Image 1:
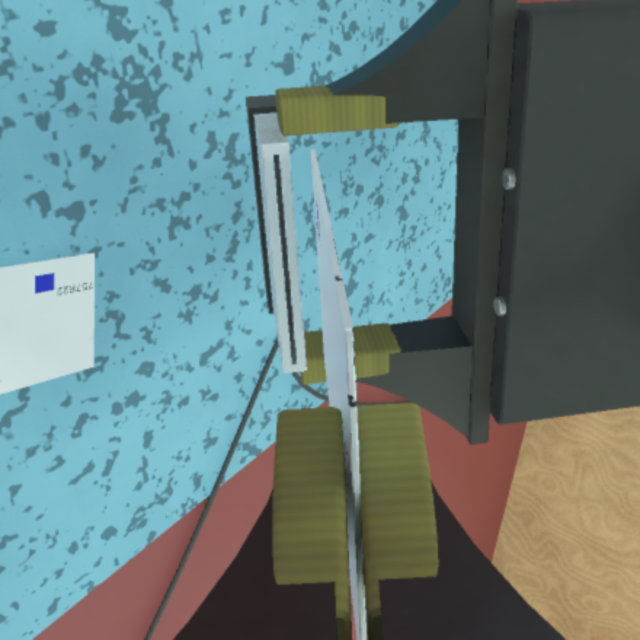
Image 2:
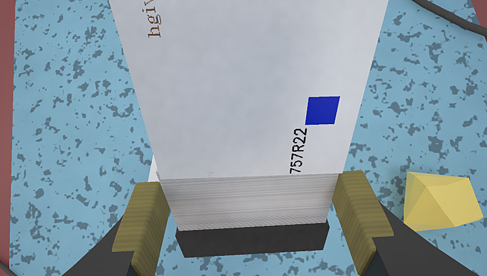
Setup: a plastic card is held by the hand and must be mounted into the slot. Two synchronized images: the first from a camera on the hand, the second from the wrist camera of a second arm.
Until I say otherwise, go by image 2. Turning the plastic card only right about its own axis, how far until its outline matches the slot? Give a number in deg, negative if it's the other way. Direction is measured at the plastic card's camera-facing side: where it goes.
0

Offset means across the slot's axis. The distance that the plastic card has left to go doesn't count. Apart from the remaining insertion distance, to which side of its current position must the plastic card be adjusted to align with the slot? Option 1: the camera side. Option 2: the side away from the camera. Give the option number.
2

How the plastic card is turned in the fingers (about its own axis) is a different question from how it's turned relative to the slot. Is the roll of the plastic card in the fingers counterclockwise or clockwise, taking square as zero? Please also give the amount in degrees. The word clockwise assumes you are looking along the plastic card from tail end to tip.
0 degrees

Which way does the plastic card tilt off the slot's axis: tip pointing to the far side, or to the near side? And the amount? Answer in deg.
near side, 5 degrees

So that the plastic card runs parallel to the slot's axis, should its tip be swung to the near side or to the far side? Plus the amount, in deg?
far side, 5 degrees

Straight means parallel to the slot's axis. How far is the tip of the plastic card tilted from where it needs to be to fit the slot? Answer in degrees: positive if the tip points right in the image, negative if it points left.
-2°

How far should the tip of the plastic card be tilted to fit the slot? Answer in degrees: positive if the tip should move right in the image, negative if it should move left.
+2°

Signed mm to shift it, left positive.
1 mm

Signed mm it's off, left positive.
-1 mm
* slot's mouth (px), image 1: [286, 267]
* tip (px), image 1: [319, 262]
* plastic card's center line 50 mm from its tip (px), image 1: [335, 372]
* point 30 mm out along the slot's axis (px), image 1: [299, 328]
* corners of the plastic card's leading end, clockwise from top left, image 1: [311, 155], [315, 155], [327, 355], [324, 356]
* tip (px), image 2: [252, 175]
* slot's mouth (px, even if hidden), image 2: [248, 158]
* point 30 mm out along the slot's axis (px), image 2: [243, 73]
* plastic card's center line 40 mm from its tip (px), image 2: [251, 36]
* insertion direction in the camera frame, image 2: [0.04, 0.77, 0.64]
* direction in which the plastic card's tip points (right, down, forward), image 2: [0.01, 0.82, 0.58]
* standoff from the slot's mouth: 1 mm
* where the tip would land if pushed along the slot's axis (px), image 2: [252, 177]
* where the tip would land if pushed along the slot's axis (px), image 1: [319, 261]

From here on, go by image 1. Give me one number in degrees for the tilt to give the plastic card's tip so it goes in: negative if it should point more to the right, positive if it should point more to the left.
+4°

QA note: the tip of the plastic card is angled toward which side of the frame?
Right

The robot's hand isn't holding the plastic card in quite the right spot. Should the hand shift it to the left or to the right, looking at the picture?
It should shift it to the left.

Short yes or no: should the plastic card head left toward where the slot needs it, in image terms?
Yes
